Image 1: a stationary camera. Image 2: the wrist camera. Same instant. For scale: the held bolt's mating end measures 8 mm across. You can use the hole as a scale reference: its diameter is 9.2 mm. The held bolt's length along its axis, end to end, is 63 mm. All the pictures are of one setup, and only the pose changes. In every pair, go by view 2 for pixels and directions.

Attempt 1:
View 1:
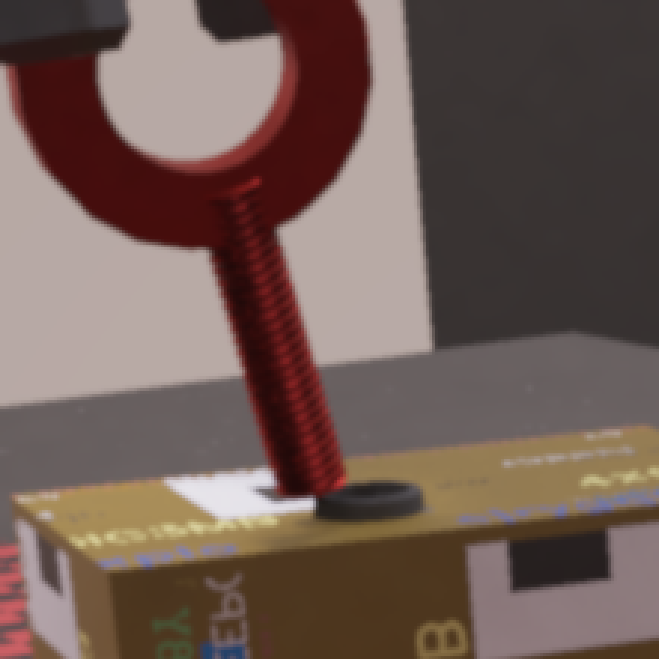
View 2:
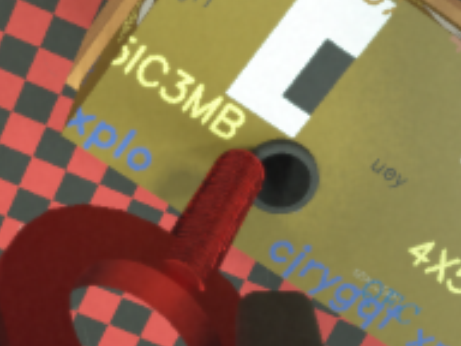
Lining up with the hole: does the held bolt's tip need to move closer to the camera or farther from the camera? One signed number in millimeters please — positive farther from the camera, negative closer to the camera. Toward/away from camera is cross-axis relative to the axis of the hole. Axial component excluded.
+3

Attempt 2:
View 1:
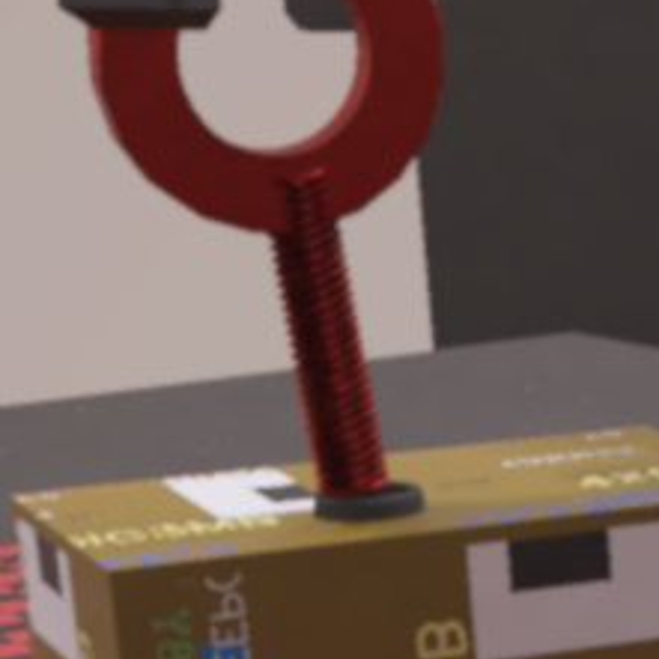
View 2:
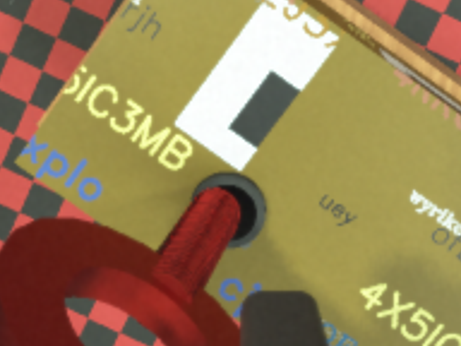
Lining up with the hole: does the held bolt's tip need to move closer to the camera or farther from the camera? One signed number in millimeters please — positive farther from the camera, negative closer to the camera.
0
